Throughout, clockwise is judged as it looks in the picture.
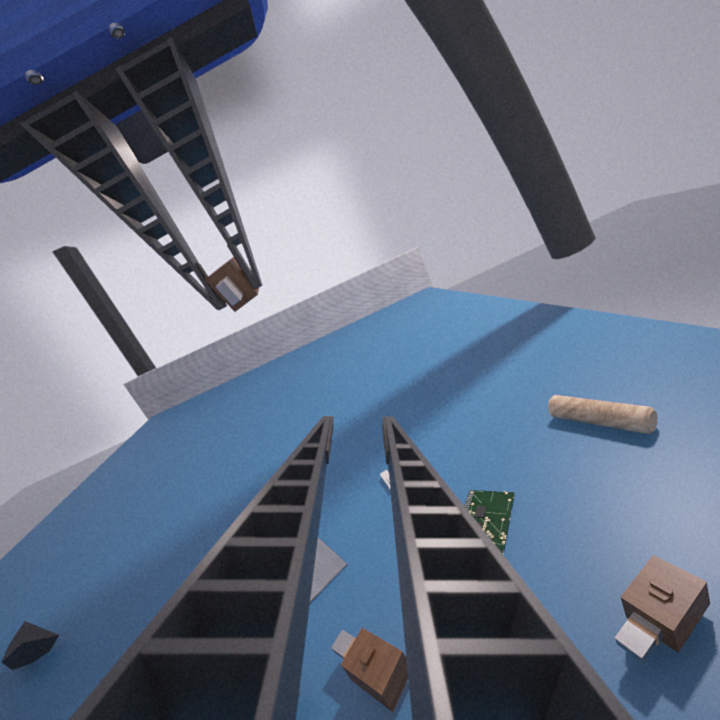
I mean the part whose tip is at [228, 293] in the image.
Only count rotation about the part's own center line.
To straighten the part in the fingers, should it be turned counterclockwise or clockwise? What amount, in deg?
clockwise, 7°
